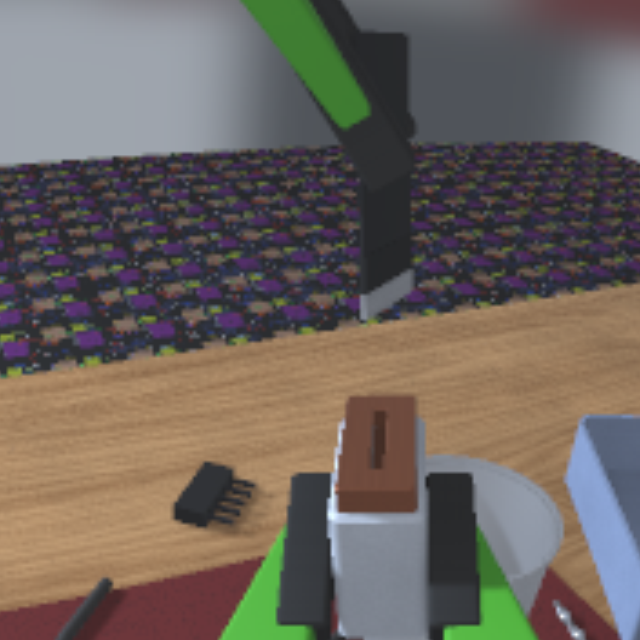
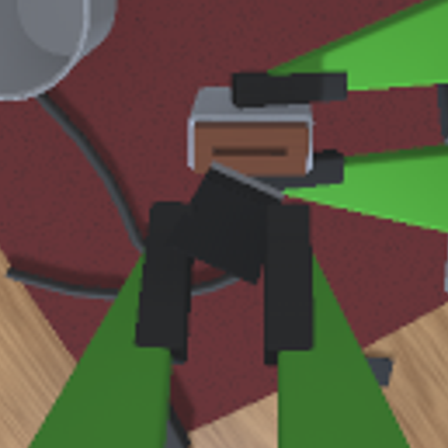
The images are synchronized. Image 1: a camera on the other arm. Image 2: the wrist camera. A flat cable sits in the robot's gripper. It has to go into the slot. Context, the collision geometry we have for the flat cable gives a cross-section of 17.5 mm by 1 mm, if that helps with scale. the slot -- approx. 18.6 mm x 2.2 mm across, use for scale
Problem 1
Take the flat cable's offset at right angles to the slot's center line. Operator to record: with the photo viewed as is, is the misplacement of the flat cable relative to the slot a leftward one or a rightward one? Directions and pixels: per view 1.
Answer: Rightward

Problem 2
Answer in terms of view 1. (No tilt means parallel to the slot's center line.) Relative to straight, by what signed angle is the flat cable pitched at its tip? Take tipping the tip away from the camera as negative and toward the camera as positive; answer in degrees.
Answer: +7°

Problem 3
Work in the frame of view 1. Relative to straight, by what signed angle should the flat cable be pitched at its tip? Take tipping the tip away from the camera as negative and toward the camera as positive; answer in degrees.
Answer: -7°
